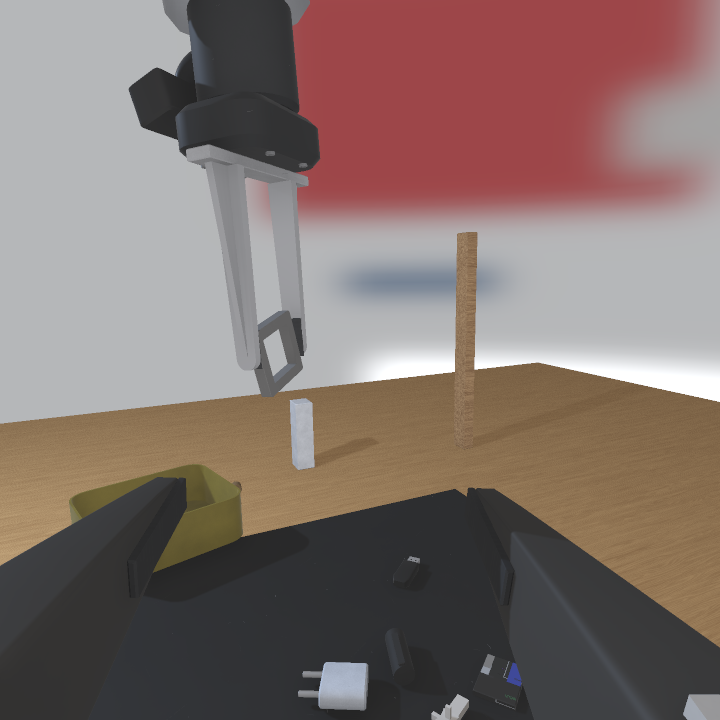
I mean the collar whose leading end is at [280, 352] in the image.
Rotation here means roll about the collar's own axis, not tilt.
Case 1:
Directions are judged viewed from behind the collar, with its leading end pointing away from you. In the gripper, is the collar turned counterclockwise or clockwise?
clockwise
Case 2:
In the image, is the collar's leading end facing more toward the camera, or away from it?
toward
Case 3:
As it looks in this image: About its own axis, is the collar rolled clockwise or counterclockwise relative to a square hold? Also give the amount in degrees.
counterclockwise, 15.0°
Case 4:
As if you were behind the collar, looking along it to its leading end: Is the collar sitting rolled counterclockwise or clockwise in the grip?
clockwise
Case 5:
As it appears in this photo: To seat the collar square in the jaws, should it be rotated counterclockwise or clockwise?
clockwise
